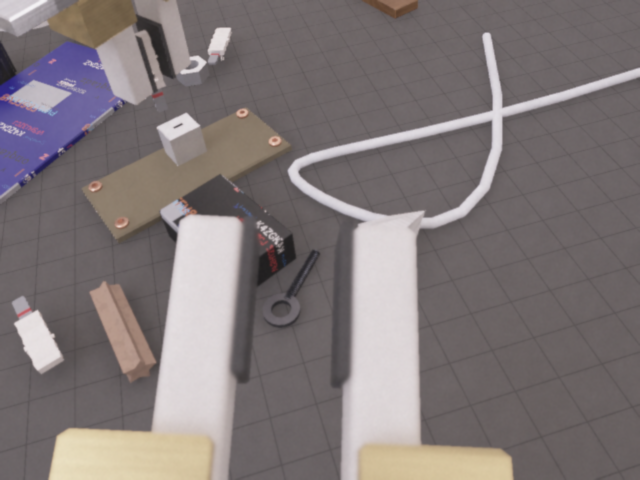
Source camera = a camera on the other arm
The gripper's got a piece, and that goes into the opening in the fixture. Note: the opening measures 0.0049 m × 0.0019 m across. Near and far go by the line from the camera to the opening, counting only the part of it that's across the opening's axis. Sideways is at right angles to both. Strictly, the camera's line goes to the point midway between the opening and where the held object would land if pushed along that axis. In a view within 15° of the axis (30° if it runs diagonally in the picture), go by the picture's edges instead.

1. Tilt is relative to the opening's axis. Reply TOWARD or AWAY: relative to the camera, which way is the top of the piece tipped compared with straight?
AWAY

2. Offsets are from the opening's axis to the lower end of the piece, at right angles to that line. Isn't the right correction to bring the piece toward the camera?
No

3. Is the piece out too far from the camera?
No

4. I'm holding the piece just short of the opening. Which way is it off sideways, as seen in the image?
Left.

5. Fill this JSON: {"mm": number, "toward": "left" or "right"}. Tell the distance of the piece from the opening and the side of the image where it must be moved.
{"mm": 4, "toward": "right"}
